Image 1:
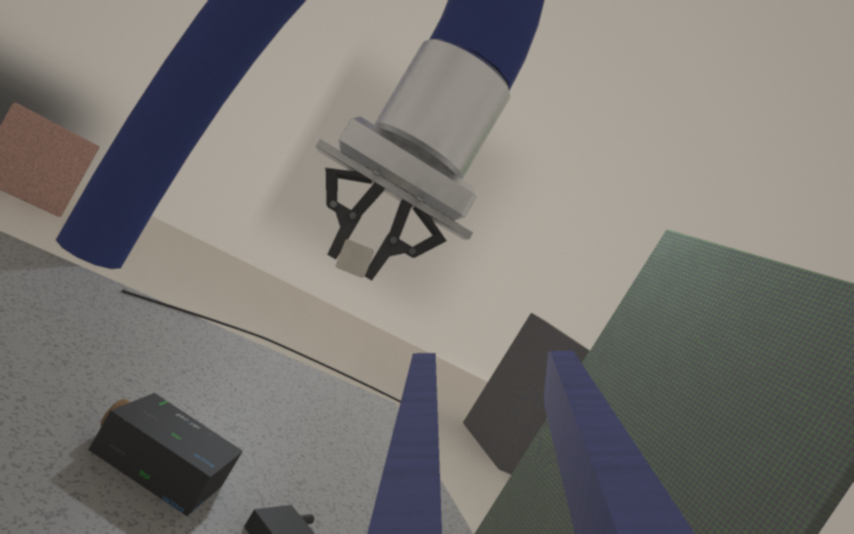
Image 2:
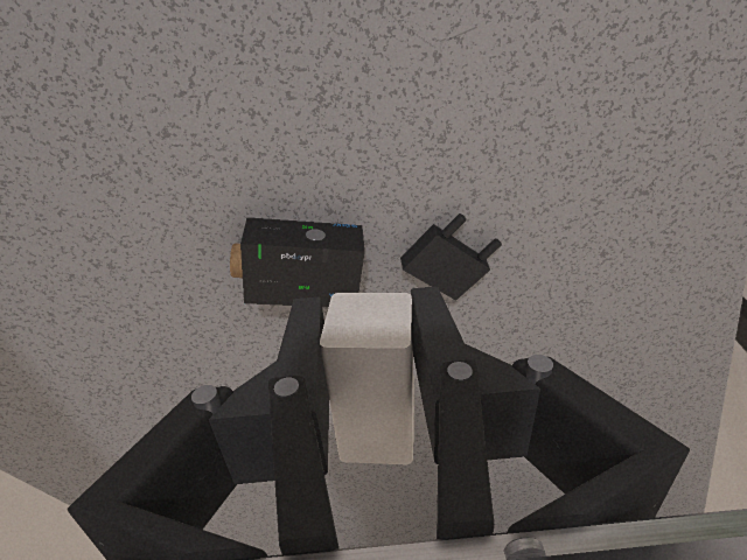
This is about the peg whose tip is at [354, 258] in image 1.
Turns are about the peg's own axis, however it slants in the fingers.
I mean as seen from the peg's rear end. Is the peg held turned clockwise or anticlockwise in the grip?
Clockwise
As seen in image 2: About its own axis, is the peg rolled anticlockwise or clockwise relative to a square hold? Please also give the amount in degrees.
9 degrees clockwise
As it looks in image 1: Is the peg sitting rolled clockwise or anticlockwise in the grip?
Anticlockwise
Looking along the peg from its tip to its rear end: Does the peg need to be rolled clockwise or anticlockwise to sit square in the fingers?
Clockwise
